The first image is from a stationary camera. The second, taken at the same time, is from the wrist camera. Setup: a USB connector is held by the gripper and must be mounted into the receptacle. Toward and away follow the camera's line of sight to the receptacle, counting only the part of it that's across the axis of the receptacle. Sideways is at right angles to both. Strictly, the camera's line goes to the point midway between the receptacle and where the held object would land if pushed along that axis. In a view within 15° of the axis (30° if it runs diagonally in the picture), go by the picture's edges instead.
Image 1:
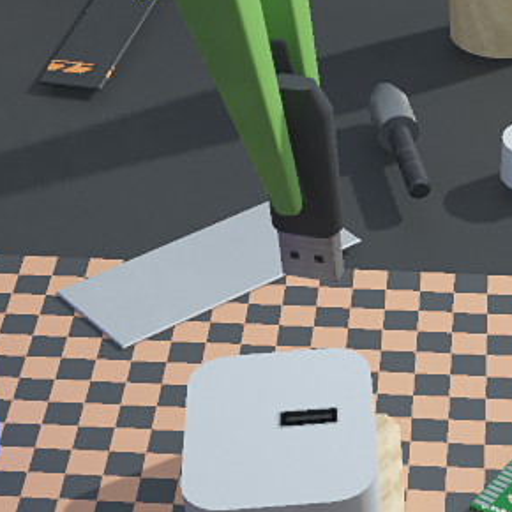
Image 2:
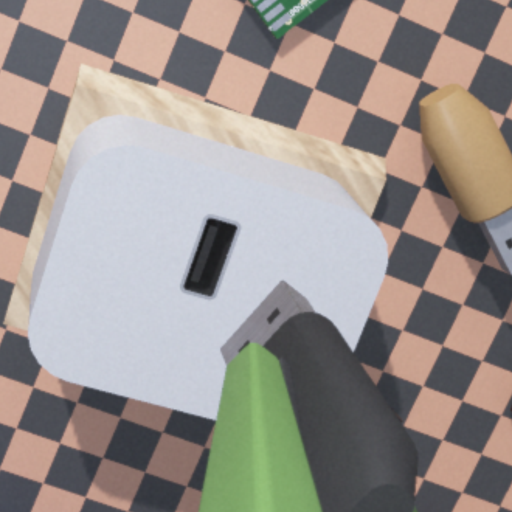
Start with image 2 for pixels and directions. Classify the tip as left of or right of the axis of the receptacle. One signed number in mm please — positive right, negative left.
3.3

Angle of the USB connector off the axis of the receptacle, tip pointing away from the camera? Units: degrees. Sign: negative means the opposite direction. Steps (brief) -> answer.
Tip at (263, 324)
30 mm back along its center line: (323, 441)
If it were straight, that would be at (314, 439)
The difference has a component of 5.1 px away from the camera
At about 8.72 px/mm, that's 5.1 / 8.72 = 0.6 mm
Its back end leans asin(0.6 / 30) = 1° that way, so its tip points toward the camera
Final answer: -1

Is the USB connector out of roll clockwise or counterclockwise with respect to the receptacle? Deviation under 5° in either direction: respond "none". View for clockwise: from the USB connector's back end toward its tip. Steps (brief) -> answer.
Across its tip, its midline runs from (231, 358) to (294, 288)
Matched to the receptacle, that would run from (247, 366) to (279, 281)
So it's rolled about 22° clockwise
Final answer: clockwise

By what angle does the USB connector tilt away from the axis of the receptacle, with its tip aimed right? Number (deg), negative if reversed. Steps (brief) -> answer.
Tip at (263, 324)
30 mm back along its center line: (323, 441)
If it were straight, that would be at (314, 439)
The difference has a component of 7.7 px right
At about 10.02 px/mm, that's 7.7 / 10.02 = 0.8 mm
Its back end leans asin(0.8 / 30) = 2° that way, so its tip points left
Final answer: -2

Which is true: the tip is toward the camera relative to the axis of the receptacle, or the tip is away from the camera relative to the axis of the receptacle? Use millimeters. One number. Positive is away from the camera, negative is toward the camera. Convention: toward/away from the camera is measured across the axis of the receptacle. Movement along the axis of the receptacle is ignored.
-3.3

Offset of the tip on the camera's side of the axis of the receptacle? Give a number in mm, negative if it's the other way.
3.3
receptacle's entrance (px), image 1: (308, 417)
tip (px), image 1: (313, 273)
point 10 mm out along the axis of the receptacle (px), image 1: (303, 381)
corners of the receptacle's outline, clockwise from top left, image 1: (279, 412), (337, 407), (337, 422), (279, 427)
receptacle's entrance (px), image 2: (210, 257)
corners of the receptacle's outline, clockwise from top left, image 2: (207, 216), (238, 225), (212, 297), (182, 288)
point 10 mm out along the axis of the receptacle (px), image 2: (218, 279)
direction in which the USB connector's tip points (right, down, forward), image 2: [-0.10, -0.34, 0.94]
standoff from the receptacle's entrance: 37.8 mm
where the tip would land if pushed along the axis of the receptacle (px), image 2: (221, 231)
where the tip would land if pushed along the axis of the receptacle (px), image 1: (329, 416)

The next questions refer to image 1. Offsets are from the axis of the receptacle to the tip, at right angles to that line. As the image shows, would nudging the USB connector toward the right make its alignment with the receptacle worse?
Yes

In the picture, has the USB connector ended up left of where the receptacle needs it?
No
